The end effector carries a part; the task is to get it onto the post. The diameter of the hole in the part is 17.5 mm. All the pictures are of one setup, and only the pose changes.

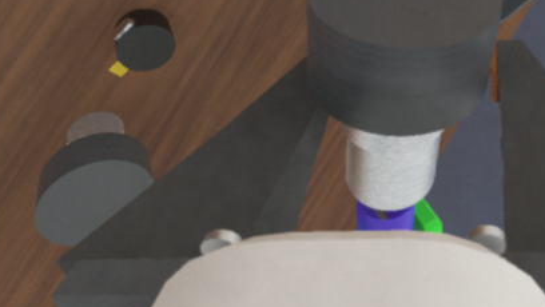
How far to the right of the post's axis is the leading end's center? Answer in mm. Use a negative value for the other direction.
+0.9
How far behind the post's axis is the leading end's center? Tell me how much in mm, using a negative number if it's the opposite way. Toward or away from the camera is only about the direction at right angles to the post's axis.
-1.5
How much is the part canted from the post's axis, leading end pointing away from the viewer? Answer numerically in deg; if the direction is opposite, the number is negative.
+1
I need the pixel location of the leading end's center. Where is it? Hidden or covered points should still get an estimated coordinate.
(390, 172)
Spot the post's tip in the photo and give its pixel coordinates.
(386, 193)
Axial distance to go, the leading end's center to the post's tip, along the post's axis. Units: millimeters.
10.7 mm

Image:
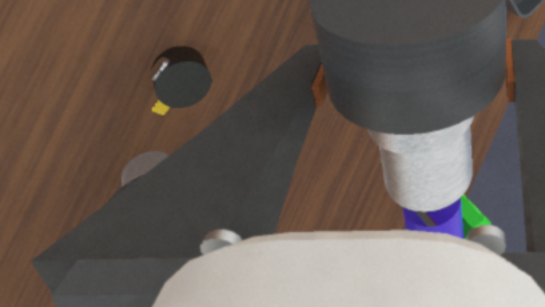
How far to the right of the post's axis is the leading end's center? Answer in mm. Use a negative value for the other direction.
0.0
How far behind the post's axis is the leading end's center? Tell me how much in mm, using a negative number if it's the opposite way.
0.0
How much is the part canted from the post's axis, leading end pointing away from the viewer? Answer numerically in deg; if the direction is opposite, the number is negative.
0
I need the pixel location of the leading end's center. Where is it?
(428, 173)
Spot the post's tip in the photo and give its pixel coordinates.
(431, 200)
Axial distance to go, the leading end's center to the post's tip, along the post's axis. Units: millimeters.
11.3 mm

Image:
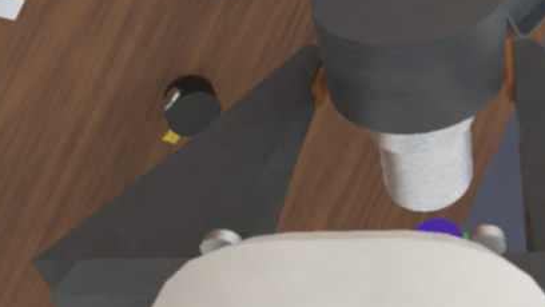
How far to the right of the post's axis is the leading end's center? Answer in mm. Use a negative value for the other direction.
0.0
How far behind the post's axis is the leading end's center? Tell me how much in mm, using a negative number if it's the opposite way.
0.0
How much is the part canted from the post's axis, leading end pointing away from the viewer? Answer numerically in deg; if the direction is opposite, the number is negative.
0
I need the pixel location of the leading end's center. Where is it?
(428, 173)
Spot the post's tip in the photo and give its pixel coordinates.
(436, 243)
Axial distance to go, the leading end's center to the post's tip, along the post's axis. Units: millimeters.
31.1 mm

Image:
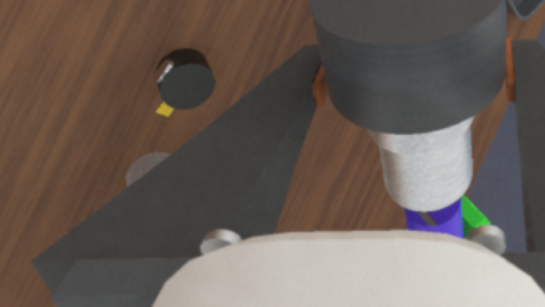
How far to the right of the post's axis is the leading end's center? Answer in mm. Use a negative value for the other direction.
-0.3
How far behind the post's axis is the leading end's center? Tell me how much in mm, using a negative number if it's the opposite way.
-2.7
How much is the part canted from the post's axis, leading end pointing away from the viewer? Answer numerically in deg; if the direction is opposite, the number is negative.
0
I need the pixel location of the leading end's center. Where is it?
(428, 173)
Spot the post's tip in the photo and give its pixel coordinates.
(432, 200)
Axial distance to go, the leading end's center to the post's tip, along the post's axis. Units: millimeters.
14.8 mm

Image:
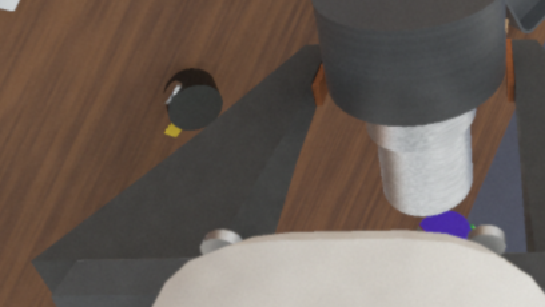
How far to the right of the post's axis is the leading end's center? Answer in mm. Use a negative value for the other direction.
-2.8
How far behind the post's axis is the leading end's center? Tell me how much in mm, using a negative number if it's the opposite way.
-1.2
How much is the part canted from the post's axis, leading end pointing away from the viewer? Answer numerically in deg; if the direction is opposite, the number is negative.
-4
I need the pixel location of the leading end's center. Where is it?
(428, 179)
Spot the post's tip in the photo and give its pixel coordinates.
(443, 235)
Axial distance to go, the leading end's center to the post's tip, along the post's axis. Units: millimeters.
26.5 mm

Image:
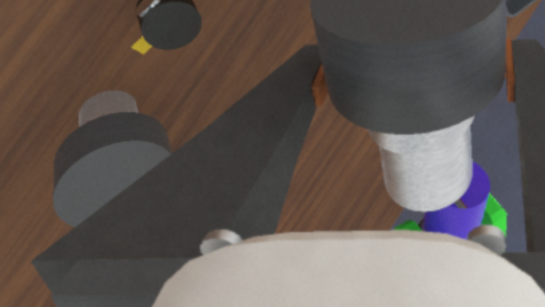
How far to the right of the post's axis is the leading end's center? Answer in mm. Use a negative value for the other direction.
-9.6
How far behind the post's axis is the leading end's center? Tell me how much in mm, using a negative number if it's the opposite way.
-1.5
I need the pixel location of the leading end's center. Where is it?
(428, 173)
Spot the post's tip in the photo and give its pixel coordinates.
(460, 182)
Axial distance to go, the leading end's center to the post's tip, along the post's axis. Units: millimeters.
2.6 mm

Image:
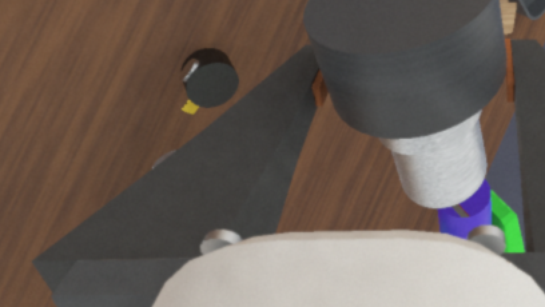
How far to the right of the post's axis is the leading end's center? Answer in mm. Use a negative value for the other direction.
-5.4
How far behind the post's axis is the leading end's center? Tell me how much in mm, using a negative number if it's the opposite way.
-6.6
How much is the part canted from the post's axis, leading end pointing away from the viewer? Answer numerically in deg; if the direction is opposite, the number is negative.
+1
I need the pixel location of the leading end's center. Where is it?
(443, 169)
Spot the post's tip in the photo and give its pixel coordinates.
(463, 193)
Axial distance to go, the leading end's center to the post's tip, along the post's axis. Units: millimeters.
19.0 mm
